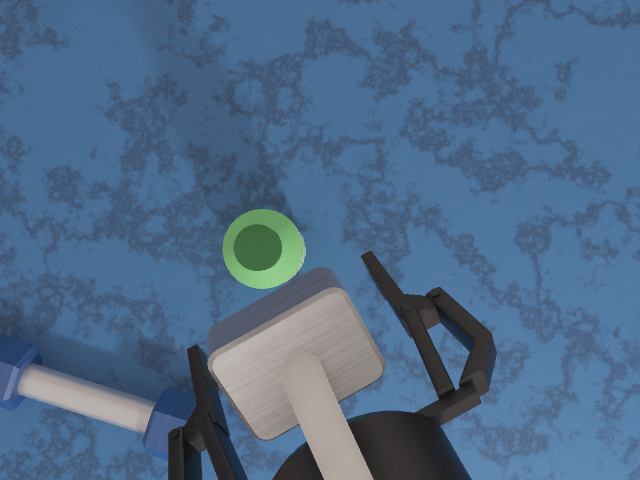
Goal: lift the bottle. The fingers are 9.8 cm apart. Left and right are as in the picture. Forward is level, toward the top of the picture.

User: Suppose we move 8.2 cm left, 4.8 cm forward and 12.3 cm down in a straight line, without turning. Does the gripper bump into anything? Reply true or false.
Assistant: true
